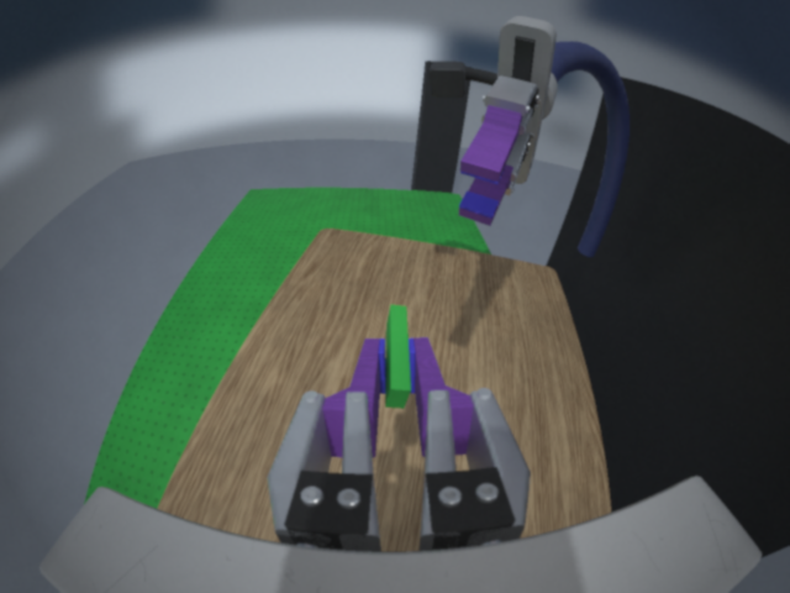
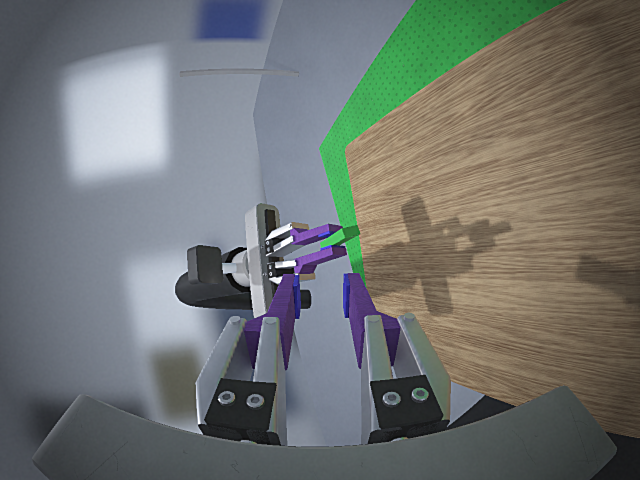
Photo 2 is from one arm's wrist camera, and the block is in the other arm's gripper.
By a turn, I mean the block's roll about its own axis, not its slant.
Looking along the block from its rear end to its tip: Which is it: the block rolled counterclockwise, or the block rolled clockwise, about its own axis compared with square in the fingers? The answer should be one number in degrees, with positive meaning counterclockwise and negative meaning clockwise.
-10
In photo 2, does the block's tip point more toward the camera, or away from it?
Toward
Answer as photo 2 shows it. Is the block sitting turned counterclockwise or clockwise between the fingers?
Counterclockwise
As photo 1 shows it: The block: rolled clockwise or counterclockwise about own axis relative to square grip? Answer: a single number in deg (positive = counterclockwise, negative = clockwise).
-10
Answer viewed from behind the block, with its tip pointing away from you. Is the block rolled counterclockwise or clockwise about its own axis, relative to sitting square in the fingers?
Clockwise
